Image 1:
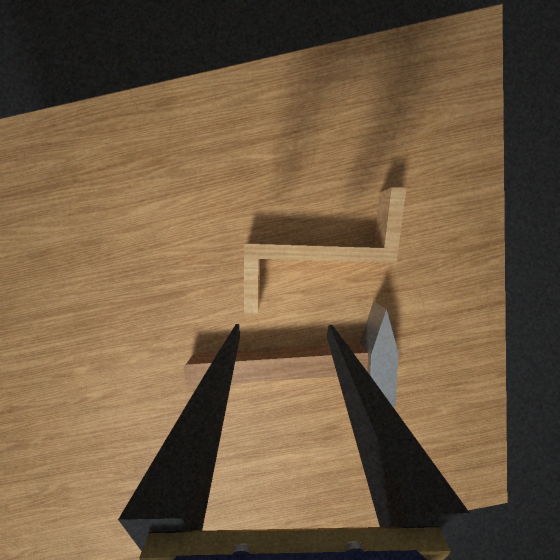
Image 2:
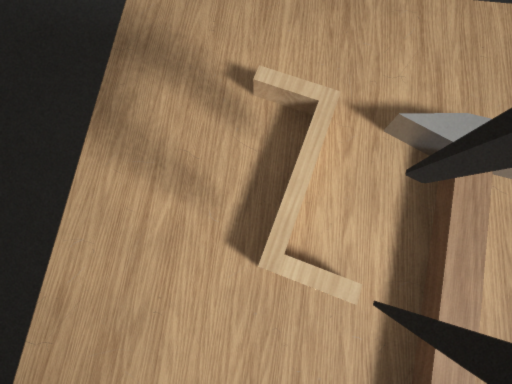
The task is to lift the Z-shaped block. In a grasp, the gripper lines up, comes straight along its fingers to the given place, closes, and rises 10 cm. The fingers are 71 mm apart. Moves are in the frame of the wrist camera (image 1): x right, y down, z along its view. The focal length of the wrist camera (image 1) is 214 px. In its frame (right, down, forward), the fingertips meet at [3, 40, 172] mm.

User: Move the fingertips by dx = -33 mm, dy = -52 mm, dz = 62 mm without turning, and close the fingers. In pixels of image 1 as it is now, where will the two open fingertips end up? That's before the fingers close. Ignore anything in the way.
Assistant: [219, 268] and [284, 269]

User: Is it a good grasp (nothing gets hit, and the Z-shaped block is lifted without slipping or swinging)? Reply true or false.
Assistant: true

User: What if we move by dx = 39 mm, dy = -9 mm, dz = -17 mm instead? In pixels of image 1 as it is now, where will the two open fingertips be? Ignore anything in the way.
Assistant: [289, 322] and [386, 323]

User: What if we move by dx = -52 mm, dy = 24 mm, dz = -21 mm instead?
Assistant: [160, 371] and [261, 371]
